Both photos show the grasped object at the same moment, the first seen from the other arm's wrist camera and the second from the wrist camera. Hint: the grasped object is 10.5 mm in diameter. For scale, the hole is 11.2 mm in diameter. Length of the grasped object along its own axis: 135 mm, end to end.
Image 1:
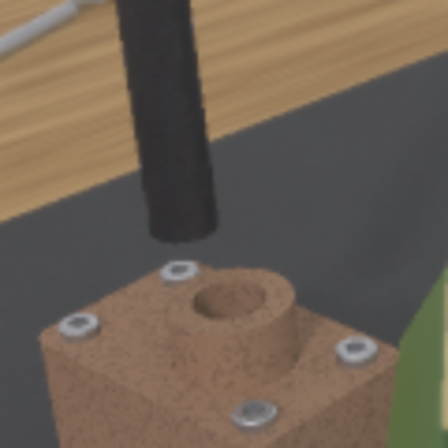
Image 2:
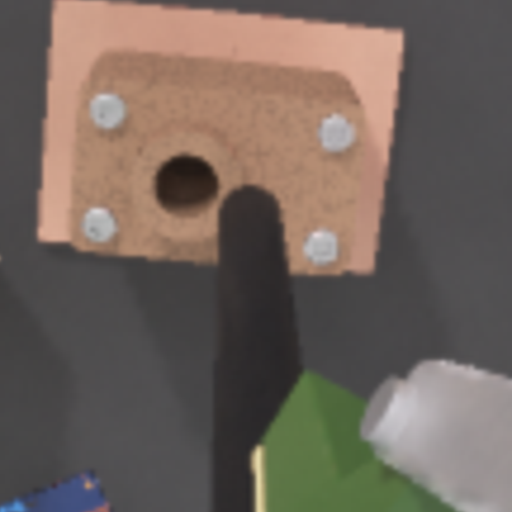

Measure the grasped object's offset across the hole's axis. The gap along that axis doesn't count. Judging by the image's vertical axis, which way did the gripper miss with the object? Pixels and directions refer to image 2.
Down
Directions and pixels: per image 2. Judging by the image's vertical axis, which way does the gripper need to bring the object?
Up
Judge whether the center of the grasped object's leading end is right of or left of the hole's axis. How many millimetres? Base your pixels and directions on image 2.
Right, 10.8 mm
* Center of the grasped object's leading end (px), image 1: (184,226)
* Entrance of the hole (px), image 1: (229,299)
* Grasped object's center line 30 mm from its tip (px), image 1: (157,39)
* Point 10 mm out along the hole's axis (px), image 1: (221,239)
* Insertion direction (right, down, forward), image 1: [0.08, 0.88, 0.46]
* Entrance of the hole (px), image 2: (186,186)
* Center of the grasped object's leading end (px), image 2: (250,215)
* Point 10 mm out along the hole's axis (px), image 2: (184,200)
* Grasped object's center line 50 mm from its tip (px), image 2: (255,309)
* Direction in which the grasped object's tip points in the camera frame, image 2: [0.08, -0.43, 0.90]
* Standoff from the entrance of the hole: 7.9 mm
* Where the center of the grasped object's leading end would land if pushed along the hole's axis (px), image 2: (249,204)
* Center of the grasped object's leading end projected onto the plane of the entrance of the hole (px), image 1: (190,272)
